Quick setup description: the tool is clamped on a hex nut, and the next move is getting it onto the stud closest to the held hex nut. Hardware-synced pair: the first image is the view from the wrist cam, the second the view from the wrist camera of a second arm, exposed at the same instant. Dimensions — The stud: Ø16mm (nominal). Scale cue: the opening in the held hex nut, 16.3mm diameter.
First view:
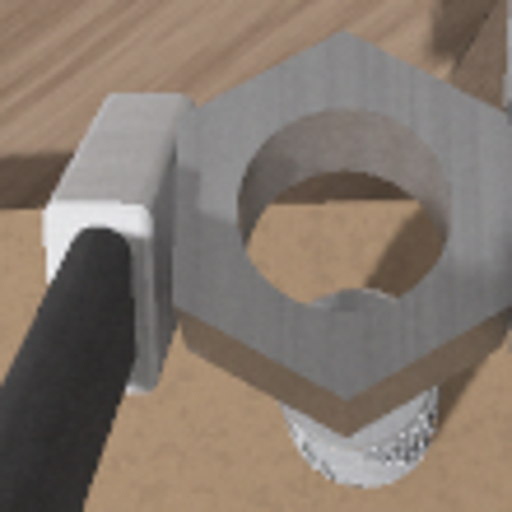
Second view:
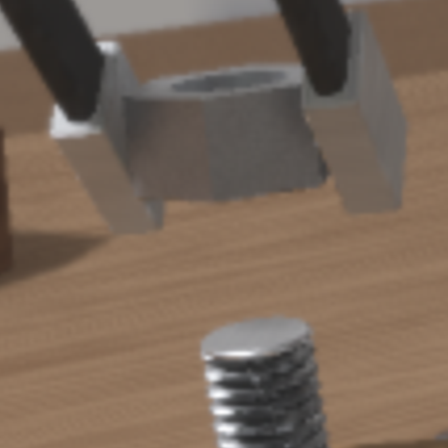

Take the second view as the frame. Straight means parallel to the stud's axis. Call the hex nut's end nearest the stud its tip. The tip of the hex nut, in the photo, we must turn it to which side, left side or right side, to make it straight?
right

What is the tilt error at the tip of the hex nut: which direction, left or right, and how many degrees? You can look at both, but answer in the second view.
Left, 3°

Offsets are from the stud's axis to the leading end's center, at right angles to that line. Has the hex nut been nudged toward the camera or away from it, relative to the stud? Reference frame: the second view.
Away from it

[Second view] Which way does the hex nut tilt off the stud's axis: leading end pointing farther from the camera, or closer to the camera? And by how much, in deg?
2 degrees closer
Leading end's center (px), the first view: (344, 262)
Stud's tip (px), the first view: (354, 367)
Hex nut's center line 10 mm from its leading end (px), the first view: (344, 223)
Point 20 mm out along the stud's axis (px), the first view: (345, 318)
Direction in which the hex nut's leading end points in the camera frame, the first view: [-0.03, 0.35, 0.94]
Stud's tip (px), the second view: (255, 334)
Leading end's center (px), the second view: (239, 181)
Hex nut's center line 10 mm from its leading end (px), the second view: (232, 107)
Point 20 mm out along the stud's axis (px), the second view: (232, 192)
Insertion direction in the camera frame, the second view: [0.17, 0.94, 0.29]
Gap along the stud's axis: 0.0203 m
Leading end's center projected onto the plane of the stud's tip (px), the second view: (262, 323)
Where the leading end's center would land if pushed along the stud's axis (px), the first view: (354, 318)
